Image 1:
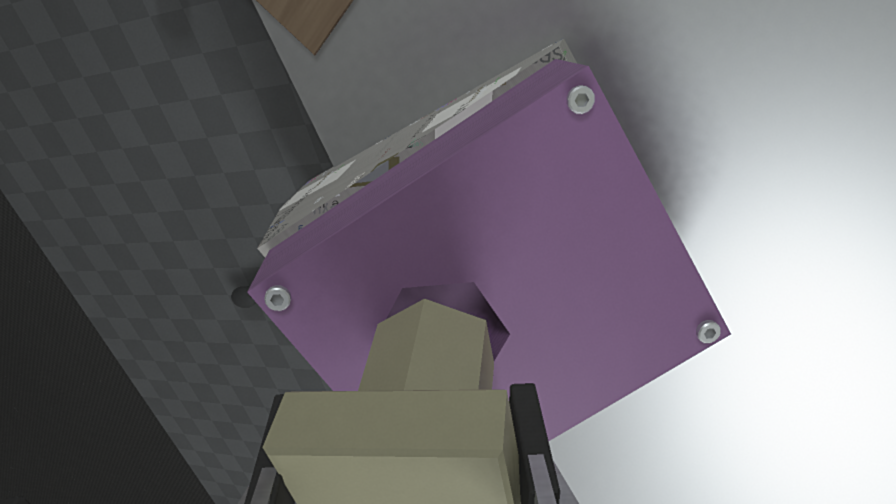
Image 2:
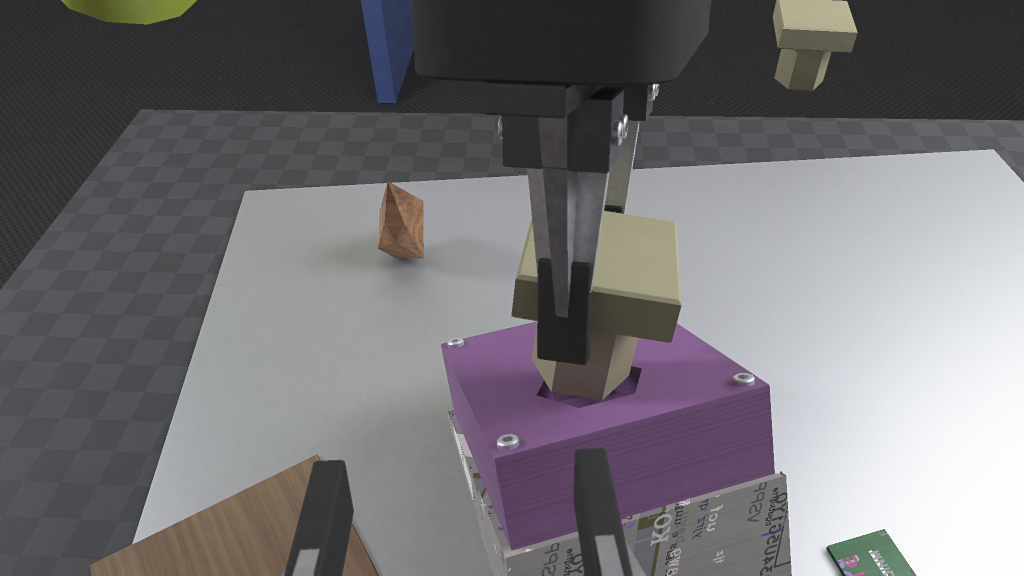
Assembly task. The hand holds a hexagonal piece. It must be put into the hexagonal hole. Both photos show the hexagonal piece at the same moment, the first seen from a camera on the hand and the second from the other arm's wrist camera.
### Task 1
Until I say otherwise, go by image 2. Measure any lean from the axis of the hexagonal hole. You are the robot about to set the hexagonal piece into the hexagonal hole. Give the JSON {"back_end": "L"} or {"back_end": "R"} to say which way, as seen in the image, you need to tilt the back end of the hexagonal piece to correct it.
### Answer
{"back_end": "L"}
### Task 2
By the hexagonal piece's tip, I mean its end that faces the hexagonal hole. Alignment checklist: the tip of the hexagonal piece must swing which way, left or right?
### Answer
right
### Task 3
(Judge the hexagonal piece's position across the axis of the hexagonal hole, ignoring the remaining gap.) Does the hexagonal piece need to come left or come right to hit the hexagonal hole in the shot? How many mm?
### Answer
Right, 2.6 mm
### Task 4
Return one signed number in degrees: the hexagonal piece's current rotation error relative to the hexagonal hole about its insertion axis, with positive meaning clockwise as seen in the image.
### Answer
23
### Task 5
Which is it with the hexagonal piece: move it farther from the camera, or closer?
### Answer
Move it farther from the camera, 1.1 mm.
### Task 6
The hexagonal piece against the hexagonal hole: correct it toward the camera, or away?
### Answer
away
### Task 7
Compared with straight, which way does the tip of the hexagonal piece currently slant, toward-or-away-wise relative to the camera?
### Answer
Away from the camera
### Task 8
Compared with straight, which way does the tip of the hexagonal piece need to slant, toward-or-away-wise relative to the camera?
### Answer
Toward the camera
